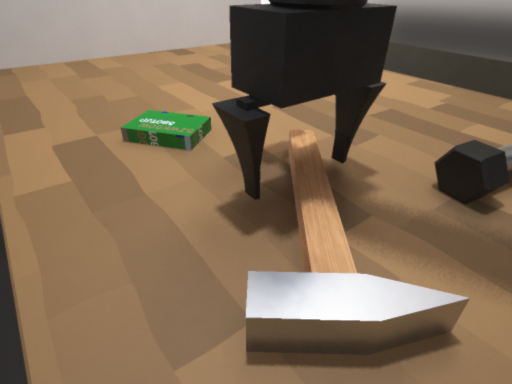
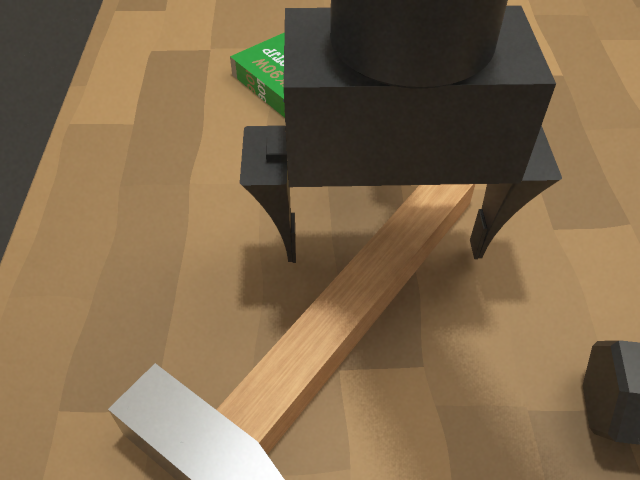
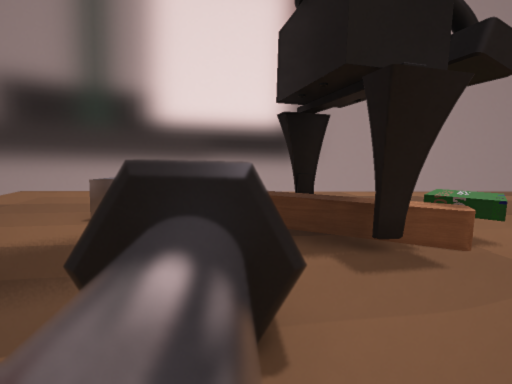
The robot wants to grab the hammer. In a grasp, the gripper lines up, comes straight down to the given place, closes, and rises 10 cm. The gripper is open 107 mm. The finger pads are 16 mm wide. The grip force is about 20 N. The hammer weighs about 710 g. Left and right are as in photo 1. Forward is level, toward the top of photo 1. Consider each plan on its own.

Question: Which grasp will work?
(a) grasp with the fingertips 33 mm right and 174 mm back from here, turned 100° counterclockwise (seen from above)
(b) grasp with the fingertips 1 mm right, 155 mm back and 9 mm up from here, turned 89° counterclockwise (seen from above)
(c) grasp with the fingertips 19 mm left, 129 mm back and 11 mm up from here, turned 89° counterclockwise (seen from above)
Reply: (b)
